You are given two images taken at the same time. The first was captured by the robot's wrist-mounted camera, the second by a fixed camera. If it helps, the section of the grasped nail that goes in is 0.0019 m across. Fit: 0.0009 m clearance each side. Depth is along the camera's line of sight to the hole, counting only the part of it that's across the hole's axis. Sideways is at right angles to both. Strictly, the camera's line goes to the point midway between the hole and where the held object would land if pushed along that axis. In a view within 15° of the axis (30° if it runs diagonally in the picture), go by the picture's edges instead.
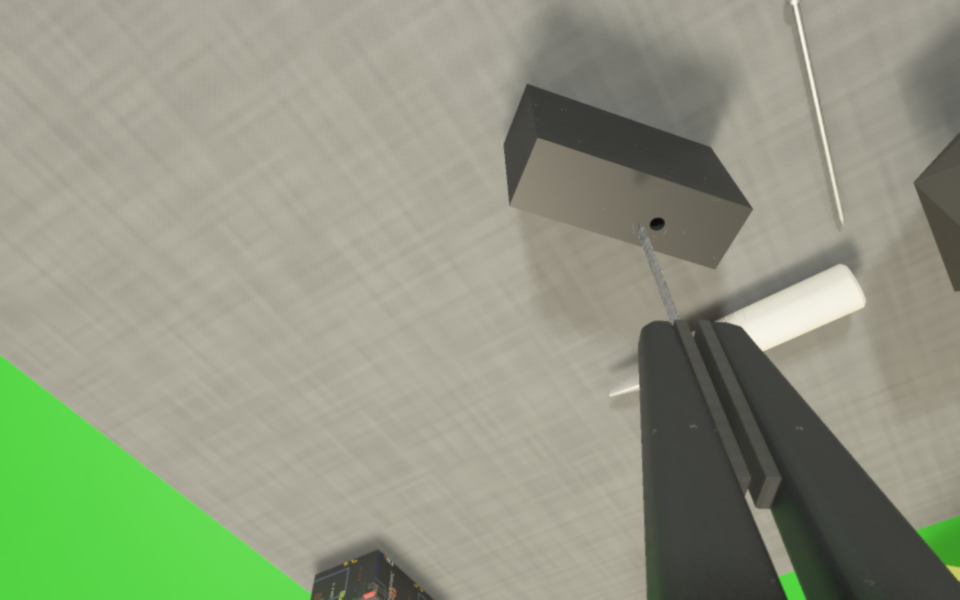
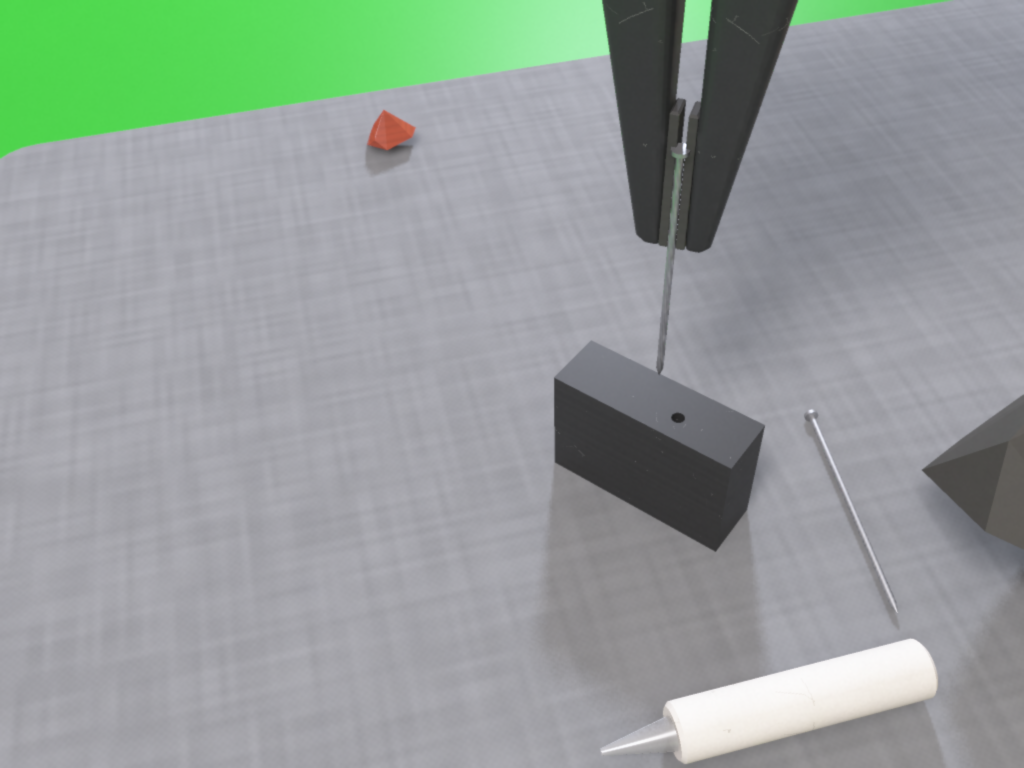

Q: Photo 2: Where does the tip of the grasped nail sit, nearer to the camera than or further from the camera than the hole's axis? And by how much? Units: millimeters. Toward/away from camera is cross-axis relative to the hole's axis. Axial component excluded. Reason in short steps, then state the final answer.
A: Photo 2: tip at (659, 374), hole at (678, 417)
Photo 1: tip at (638, 223), hole at (657, 224)
Let g be the gap along the axis, d the offset away from photo 2's camera, and s the offset to the right in photo 2
s ≈ -6.0 mm
In photo 2 it looks 10.3 mm out along the axis: 0.67 g + 0.74 d + 0.01 s = 10.3
In photo 1 it looks -1.7 mm out along the axis: 0.53 g - 0.8 d + 0.29 s = -1.7
Solving: g = 9.0 mm, d = 5.9 mm
Answer: further, 5.9 mm

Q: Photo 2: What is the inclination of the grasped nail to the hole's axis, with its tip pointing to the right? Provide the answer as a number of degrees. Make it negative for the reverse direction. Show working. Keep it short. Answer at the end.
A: Tip at (659, 374)
50 mm back along its center line: (673, 220)
If it were straight, that would be at (674, 218)
The difference has a component of 0.4 px to the left
At about 4.55 px/mm, that's 0.4 / 4.55 = 0.1 mm
Its rear end leans asin(0.1 / 50) = 0° that way
Answer: 0

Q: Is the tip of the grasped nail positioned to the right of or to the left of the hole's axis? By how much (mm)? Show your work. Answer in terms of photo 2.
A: Tip at (659, 374), hole at (678, 417)
Gap along the axis ≈ 9.0 mm
Pushed straight in, it lands at (656, 398)
Its miss has a component of 23.3 px to the left
Scale that way ≈ 3.89 px/mm
Offset = 23.3 / 3.89 = 6.0 mm
Answer: left, 6.0 mm

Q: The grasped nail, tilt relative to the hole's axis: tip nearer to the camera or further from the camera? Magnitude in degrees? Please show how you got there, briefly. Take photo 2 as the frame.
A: If it were straight, the grasped nail would be seen about 44° from end-on
It's seen about 43° from end-on
Its rear end leans 44 - 43 = 1° nearer to the camera, so its tip points further from the camera
Answer: further, 1°
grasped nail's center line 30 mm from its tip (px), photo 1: (669, 304)
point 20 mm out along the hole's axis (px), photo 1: (677, 270)
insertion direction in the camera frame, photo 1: [-0.01, -0.57, 0.82]
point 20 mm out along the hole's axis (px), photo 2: (684, 363)
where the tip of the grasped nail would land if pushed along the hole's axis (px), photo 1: (631, 204)
